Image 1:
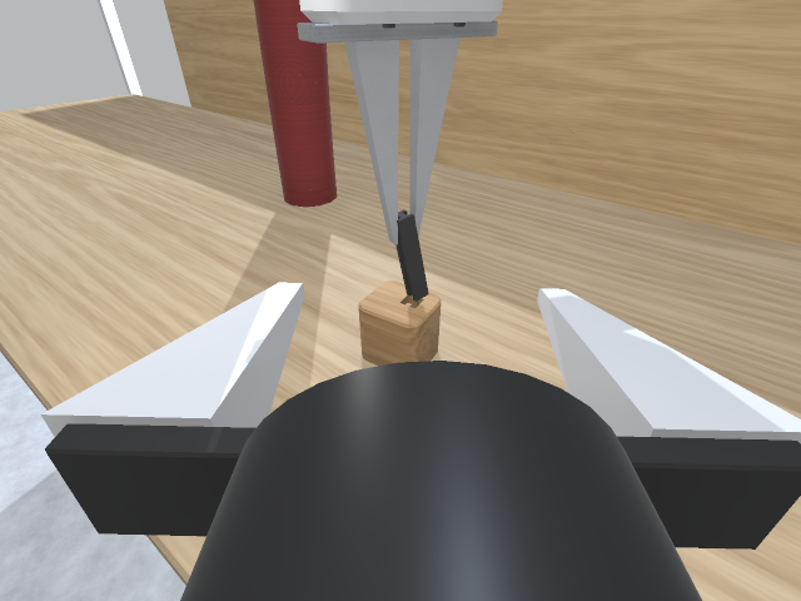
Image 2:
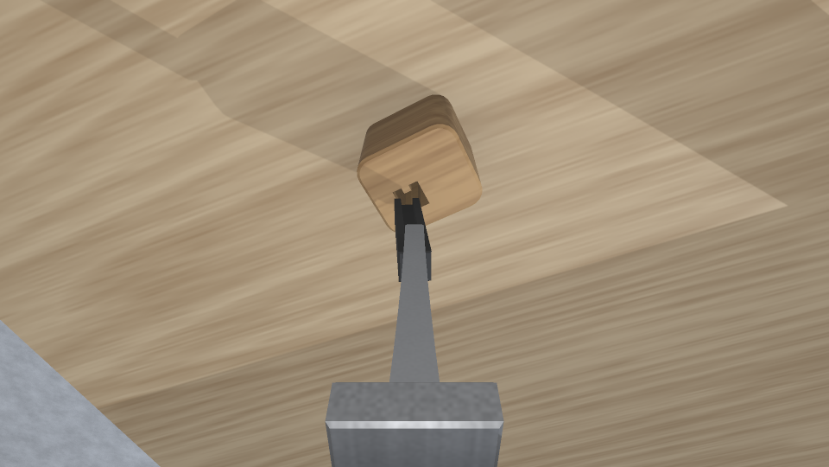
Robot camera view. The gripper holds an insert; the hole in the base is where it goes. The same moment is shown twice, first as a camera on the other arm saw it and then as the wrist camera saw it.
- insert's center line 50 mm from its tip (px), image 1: (403, 223)
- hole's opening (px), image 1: (412, 301)
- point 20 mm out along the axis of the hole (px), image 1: (412, 273)

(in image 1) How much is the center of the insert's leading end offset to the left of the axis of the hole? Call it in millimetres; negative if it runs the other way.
-3.6
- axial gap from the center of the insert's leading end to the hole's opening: 4.5 mm
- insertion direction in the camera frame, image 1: [0.00, 0.82, 0.57]

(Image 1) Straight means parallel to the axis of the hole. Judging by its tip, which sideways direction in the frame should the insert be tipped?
Left

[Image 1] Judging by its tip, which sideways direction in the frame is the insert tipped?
Right
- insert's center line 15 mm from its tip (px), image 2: (408, 222)
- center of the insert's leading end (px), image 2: (406, 209)
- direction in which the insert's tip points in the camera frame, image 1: [0.18, 0.78, 0.60]
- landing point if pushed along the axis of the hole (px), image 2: (406, 204)
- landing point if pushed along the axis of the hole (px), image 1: (417, 300)
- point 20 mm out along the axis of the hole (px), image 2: (410, 222)

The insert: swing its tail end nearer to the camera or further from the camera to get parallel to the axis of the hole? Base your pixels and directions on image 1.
further

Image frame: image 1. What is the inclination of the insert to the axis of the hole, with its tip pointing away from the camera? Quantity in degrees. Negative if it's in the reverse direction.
3

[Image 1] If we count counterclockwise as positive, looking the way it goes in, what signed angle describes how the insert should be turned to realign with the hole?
27°
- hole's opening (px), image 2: (411, 197)
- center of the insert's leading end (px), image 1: (417, 295)
